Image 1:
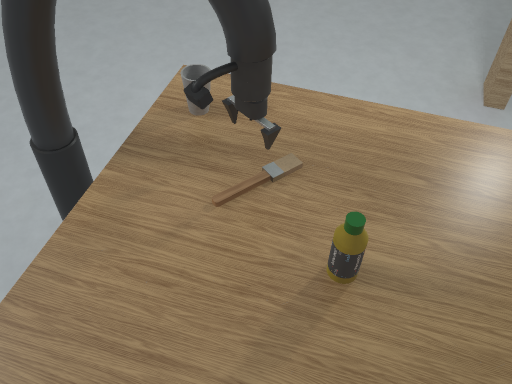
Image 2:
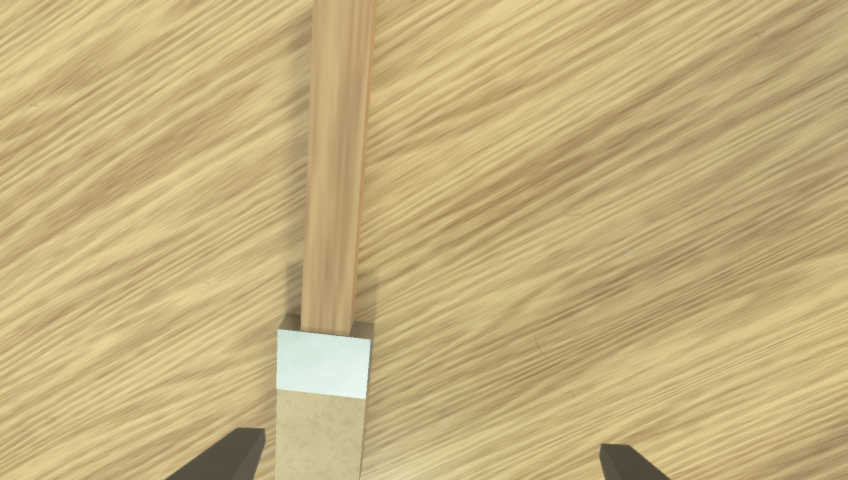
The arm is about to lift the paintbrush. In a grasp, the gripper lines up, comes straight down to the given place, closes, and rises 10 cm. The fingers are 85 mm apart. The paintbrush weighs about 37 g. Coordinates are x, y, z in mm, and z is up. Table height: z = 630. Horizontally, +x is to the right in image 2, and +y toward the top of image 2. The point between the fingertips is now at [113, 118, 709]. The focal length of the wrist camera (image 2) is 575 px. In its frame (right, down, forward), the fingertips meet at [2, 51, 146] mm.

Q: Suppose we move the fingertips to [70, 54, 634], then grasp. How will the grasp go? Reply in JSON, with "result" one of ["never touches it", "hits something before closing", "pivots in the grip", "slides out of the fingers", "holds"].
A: {"result": "holds"}

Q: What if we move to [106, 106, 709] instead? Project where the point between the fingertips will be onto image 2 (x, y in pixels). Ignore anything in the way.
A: [407, 477]
